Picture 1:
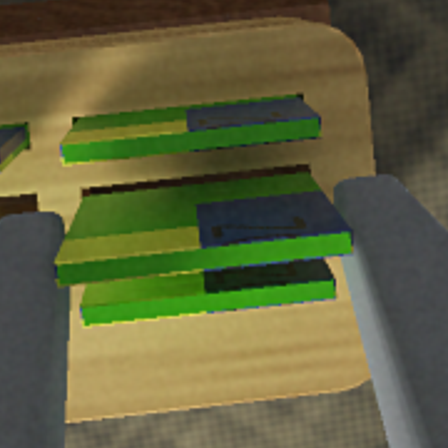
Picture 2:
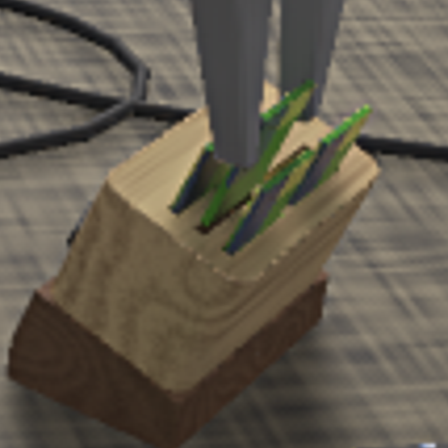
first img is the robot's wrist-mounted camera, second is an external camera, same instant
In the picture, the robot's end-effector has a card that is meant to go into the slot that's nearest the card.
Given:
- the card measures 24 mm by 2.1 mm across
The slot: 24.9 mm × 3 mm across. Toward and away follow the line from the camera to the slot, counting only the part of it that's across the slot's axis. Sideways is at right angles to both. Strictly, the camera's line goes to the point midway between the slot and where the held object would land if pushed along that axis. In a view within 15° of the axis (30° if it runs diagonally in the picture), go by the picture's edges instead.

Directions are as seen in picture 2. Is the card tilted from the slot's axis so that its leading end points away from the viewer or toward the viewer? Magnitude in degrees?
0°
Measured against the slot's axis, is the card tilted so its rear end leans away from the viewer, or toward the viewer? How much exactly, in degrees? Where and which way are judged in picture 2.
0°
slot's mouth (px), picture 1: x=196, y=189
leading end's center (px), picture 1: x=197, y=193
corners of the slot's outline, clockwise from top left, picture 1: x=80, y=188, x=309, y=163, x=312, y=190, x=83, y=215
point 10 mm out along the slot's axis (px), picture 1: x=198, y=205
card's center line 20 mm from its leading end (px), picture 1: x=201, y=230
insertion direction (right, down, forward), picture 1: [-0.05, -0.13, 0.99]
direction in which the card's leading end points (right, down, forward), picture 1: [-0.05, -0.13, 0.99]
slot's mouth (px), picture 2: x=225, y=211
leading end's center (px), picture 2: x=229, y=204
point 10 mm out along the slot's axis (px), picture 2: x=243, y=180
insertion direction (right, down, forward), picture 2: [-0.32, 0.73, 0.61]
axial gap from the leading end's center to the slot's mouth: 2 mm
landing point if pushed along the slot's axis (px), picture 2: x=225, y=211
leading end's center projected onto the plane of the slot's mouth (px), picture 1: x=197, y=190
